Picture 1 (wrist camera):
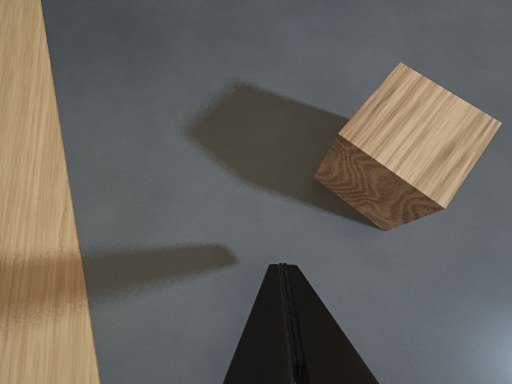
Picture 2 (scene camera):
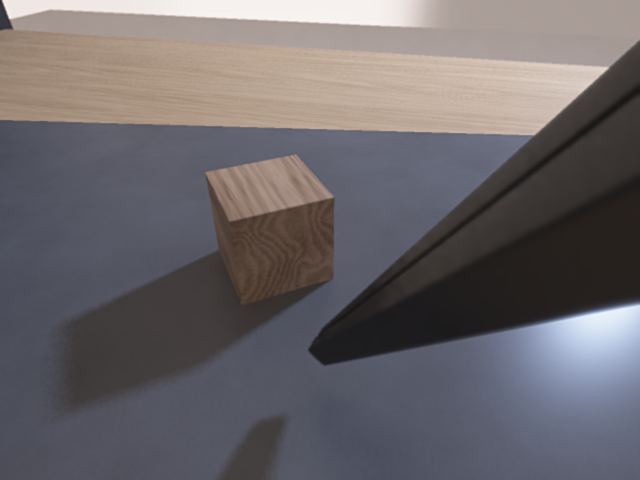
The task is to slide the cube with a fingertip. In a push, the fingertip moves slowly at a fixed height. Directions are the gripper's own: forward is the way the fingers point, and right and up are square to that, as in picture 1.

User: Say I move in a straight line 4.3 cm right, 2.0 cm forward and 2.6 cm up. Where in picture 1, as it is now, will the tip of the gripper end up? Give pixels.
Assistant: (384, 190)

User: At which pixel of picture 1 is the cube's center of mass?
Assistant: (392, 154)

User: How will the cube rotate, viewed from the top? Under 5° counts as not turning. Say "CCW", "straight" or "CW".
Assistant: CCW

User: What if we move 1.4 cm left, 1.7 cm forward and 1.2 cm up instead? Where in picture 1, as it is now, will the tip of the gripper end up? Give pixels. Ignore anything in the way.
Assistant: (246, 221)

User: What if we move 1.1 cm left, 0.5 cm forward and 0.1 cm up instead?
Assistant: (253, 261)
